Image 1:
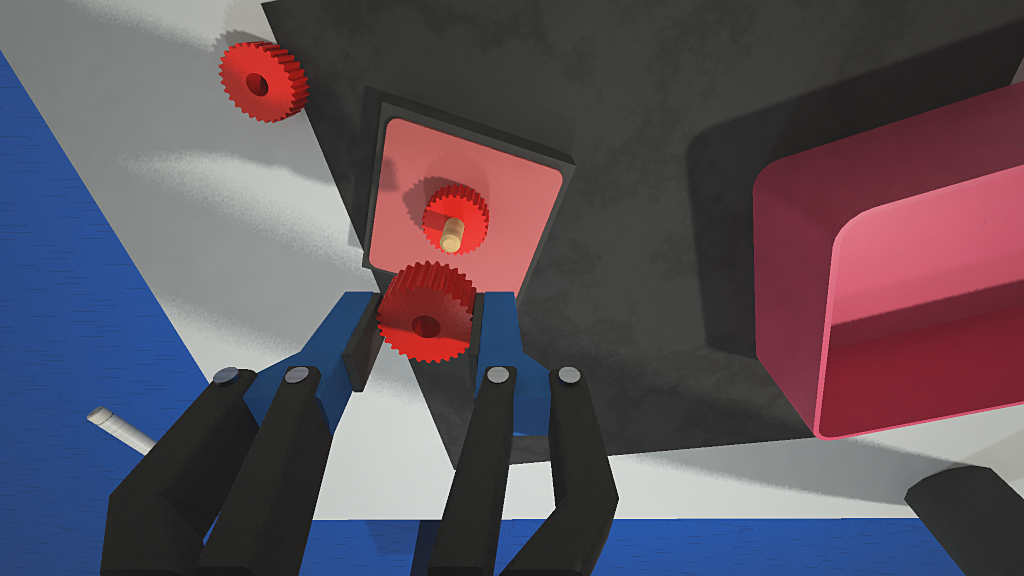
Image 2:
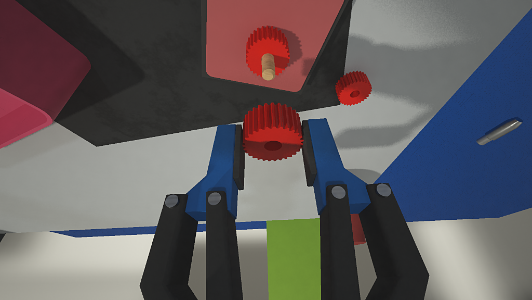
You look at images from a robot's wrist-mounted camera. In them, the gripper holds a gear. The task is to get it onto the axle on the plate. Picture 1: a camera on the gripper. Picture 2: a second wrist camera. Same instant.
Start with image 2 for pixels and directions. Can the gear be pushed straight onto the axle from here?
Yes. It's lined up and straight, so push it straight on.
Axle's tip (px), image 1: [449, 245]
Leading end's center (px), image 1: [434, 299]
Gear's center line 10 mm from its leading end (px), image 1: [428, 319]
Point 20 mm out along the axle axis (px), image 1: [441, 272]
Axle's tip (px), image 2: [268, 76]
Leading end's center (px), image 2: [271, 123]
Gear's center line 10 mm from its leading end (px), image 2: [272, 140]
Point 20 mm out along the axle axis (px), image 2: [270, 100]
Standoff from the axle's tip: 35.8 mm
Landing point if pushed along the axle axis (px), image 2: [268, 76]
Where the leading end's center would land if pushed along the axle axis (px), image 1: [449, 245]
